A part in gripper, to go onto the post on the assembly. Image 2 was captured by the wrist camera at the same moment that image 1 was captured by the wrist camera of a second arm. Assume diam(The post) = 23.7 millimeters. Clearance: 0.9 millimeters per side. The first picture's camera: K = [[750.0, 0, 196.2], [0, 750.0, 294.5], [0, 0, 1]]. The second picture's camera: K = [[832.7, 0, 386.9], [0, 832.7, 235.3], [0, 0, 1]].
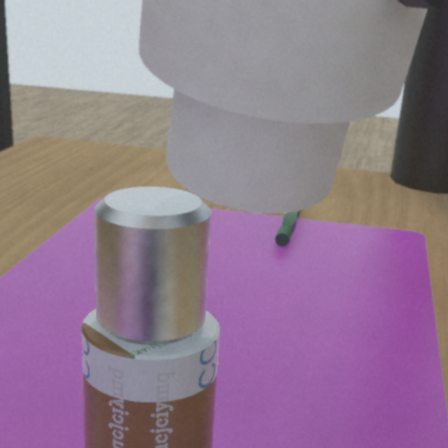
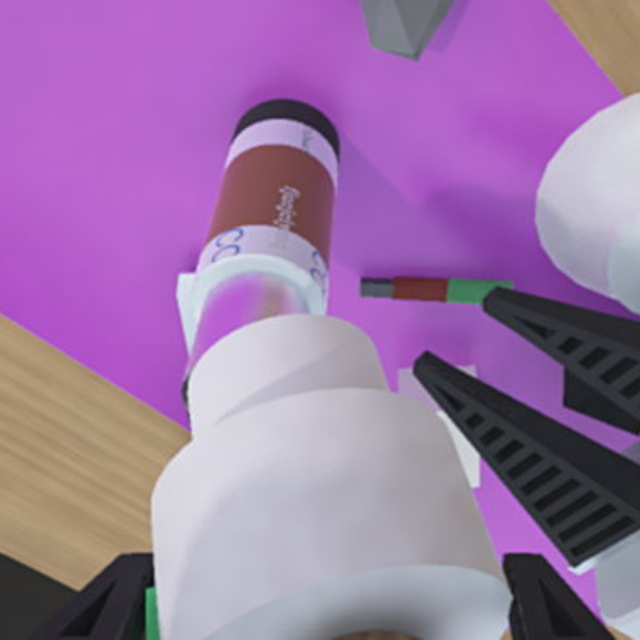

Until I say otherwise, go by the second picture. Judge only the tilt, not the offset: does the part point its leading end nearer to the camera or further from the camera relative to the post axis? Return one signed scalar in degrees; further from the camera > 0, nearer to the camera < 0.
-1
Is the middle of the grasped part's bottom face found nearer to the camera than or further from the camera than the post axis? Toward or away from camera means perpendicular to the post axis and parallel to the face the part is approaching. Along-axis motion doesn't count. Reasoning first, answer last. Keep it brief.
The second picture: leading end at [285, 379], post at [240, 406]
The first picture: leading end at [249, 168], post at [153, 200]
Let g be the gap along the axis, d the offset away from the second picture's camera, and s the offset to the right in the second picture
s ≈ 7.4 mm
In the second picture it looks -5.7 mm out along the axis: 0.77 g + 0.64 d - 0.02 s = -5.7
In the first picture it looks 19.1 mm across the axis (right is positive): -0.93 d + 0.36 s = 19.1
Solving: g = 7.5 mm, d = -17.7 mm
=> nearer
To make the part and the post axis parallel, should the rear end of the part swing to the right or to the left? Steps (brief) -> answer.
Leading end at [285, 379]
30 mm back along its center line: [318, 533]
If it were straight, that would be at [266, 531]
The difference has a component of 52.9 px to the right
At about 6.68 px/mm, that's 52.9 / 6.68 = 7.9 mm
Its rear end leans asin(7.9 / 30) = 15° that way, so its leading end points to the left
=> left
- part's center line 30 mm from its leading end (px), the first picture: [278, 17]
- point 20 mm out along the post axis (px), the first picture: [155, 100]
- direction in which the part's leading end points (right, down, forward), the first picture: [-0.13, 0.77, 0.62]
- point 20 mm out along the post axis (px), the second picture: [224, 494]
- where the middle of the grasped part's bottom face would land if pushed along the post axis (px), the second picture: [289, 349]
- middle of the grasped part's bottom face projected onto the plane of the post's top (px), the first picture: [247, 203]
